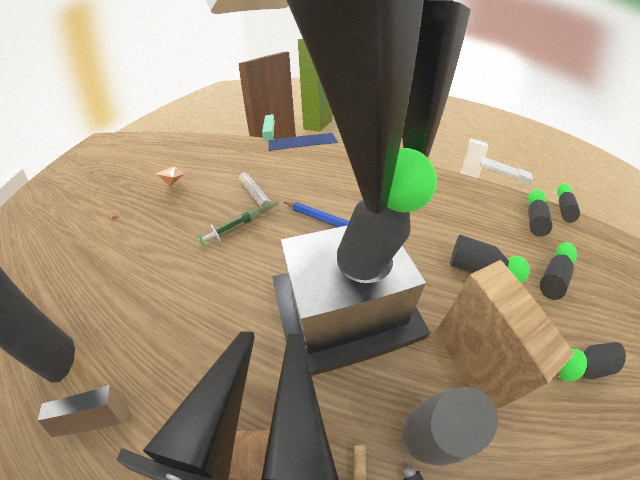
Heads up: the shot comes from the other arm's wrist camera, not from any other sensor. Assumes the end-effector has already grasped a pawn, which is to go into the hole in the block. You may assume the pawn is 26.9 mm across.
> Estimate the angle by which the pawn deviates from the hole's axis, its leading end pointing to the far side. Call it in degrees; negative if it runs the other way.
9
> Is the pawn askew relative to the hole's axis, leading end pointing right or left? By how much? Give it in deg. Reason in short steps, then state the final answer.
Leading end at [361, 257]
50 mm back along its center line: [397, 194]
If it were straight, that would be at [368, 176]
The difference has a component of 29.6 px right
At about 2.47 px/mm, that's 29.6 / 2.47 = 12.0 mm
Its top leans asin(12.0 / 50) = 14° that way, so its leading end points left
=> 14° left
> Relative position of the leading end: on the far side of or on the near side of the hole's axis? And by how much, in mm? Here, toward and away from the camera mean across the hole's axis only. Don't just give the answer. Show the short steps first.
Leading end at [361, 257], hole at [365, 260]
Gap along the axis ≈ 3.9 mm
Pushed straight in, it lands at [360, 262]
Its miss has a component of 2.9 px to the near side
Scale that way ≈ 1.38 px/mm
Offset = 2.9 / 1.38 = 2.1 mm
=> 2.1 mm to the near side
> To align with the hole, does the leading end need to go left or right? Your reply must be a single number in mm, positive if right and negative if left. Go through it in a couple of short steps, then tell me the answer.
Leading end at [361, 257], hole at [365, 260]
Gap along the axis ≈ 3.9 mm
Pushed straight in, it lands at [360, 262]
Its miss has a component of 4.4 px left
Scale that way ≈ 1.82 px/mm
Offset = 4.4 / 1.82 = 2.4 mm
=> 2.4
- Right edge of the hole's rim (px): [393, 263]
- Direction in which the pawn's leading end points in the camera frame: [-0.18, 0.56, 0.81]
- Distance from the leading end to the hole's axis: 3.2 mm
